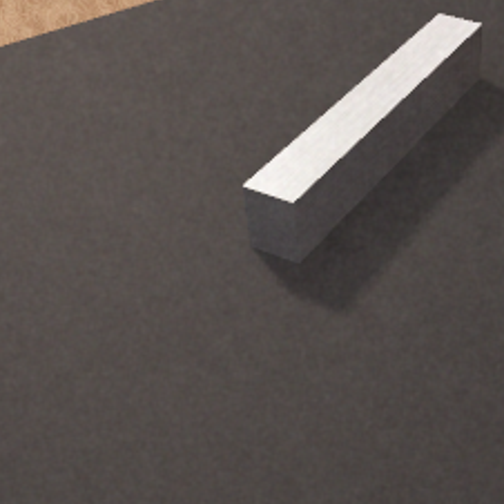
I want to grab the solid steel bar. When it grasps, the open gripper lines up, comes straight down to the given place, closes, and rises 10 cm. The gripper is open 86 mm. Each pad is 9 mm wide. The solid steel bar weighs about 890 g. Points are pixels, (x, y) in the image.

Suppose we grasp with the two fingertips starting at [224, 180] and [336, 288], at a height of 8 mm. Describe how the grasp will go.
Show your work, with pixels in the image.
Way in: clear.
The fingers overlap it by 22 mm from their tips.
Width at the pads: 26 mm
Once gripped, the pads press on it about 10° from head-on.
Weight: about 890 g
Center of mass: [377, 124], 77 mm horizontally from the middle of where it's gripped
That's more twist than the pads can resist.
Answer: It swings in the fingers, since they grip too far from its center of mass.
